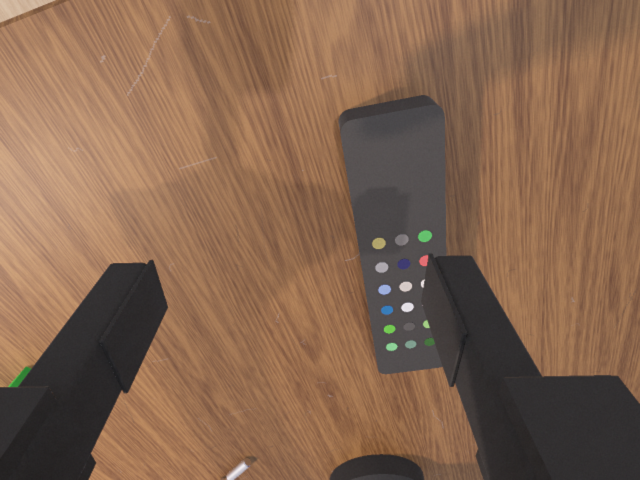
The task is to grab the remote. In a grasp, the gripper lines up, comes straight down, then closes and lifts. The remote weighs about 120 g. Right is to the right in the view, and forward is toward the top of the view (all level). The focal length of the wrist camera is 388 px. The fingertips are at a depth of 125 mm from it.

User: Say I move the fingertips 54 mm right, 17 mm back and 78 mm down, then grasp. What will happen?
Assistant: It's held firmly, and lifts cleanly.

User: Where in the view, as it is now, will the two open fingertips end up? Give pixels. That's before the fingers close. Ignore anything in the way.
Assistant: [323, 212] and [488, 208]
